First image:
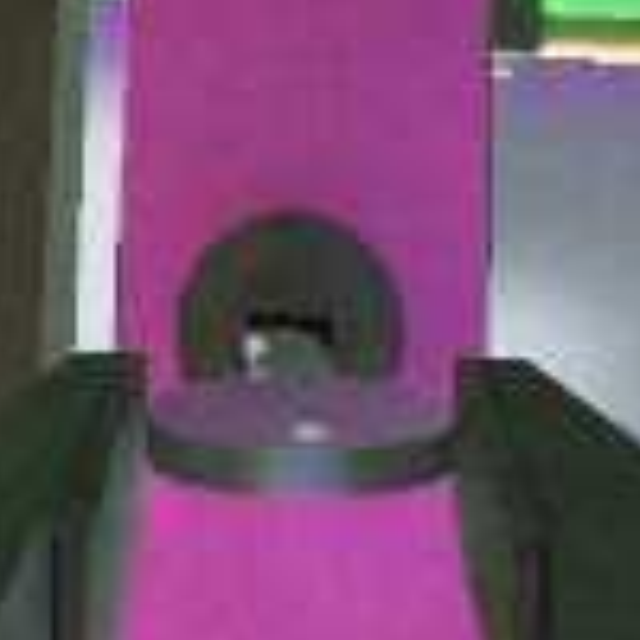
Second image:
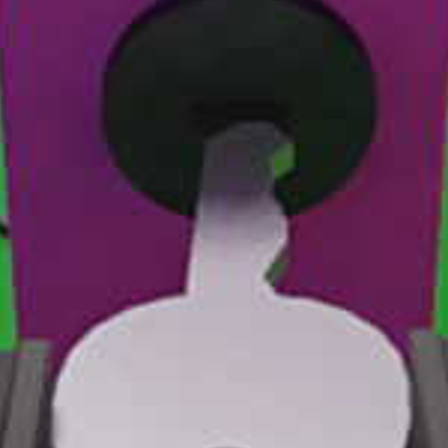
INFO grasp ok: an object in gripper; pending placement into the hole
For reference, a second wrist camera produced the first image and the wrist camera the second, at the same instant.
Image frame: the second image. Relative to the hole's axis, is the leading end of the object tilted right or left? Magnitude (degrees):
right, 4°
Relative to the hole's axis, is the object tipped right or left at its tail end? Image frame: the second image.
left
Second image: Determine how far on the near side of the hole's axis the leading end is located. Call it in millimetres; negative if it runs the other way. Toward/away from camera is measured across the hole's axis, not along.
0.6
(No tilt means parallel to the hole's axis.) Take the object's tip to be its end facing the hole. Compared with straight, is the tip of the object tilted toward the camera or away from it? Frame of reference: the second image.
The tip is tilted 4° away from the camera.
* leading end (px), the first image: (276,340)
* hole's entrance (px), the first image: (290,330)
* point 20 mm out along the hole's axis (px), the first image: (288,354)
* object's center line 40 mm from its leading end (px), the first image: (303,444)
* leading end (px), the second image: (256,134)
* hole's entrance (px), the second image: (239,116)
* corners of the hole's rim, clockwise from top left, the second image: (189,101), (289,100), (289,130), (189,131)
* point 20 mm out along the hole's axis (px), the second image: (243,268)
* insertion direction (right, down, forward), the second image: [-0.03, -0.53, 0.85]
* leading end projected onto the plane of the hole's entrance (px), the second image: (255,109)
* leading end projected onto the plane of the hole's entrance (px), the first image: (276,336)
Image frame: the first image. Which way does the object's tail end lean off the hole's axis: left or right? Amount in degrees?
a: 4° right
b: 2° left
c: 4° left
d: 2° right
a
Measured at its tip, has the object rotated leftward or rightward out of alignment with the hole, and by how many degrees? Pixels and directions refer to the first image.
Leftward, 4°
